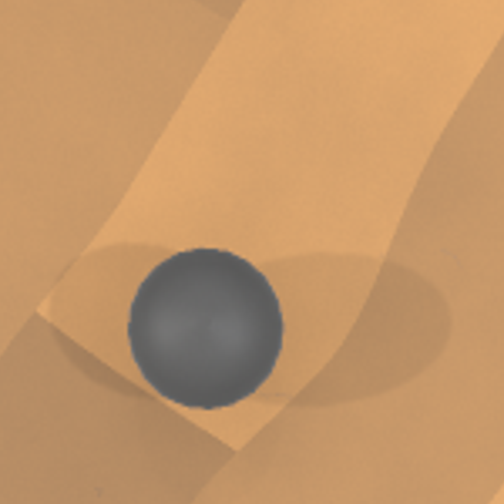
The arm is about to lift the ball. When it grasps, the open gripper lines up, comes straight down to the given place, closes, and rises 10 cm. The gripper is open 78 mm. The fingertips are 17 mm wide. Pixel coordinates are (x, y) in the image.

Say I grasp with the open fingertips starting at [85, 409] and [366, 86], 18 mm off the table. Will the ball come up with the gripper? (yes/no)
yes
